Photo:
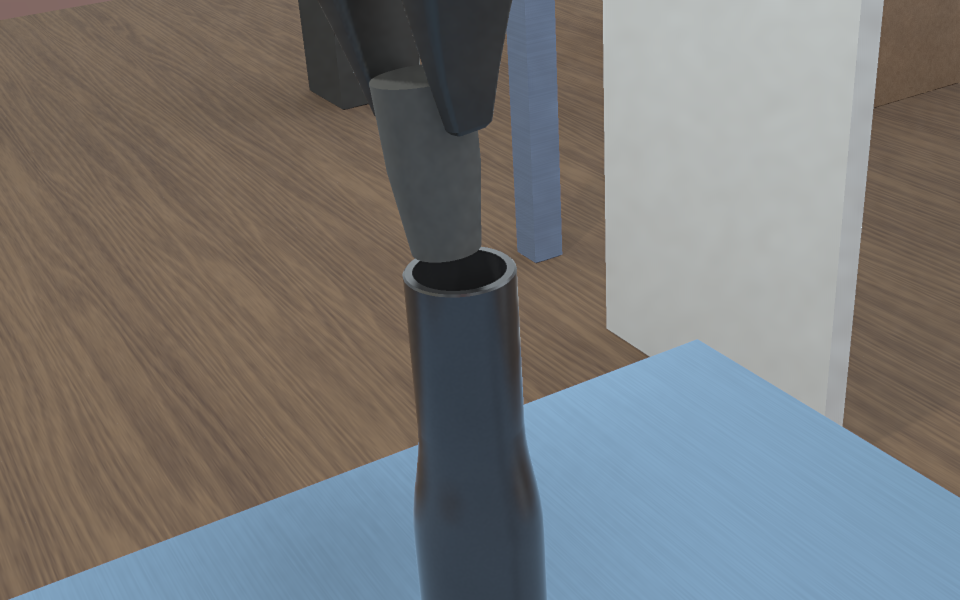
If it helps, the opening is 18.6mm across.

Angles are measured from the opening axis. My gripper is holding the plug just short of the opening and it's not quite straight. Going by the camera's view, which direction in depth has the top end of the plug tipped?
Away from the camera
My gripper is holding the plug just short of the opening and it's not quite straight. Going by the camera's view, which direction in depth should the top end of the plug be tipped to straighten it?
Toward the camera
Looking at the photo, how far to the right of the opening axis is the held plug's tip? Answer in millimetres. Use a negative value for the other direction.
-2
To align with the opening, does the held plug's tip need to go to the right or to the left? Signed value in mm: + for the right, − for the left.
+2
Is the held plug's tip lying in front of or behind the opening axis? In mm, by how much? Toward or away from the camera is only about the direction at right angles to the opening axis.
Behind, 3 mm
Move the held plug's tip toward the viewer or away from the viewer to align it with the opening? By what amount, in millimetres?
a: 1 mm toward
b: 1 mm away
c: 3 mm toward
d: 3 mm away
c
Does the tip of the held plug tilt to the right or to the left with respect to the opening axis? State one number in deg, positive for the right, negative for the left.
+3.8
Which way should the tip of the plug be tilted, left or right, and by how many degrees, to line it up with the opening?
Left, 3.8 degrees
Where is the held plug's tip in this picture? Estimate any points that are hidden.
[446, 248]
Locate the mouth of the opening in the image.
[459, 269]
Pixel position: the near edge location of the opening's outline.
[461, 290]
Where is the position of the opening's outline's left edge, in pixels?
[412, 272]
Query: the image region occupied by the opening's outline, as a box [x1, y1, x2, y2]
[412, 248, 507, 290]
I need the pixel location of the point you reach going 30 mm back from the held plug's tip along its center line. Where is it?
[423, 99]
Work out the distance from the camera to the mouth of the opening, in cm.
23.4 cm
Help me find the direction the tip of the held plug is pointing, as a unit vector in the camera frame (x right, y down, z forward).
[0.13, 0.91, 0.40]
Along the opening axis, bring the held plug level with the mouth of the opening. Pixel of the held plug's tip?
[447, 264]
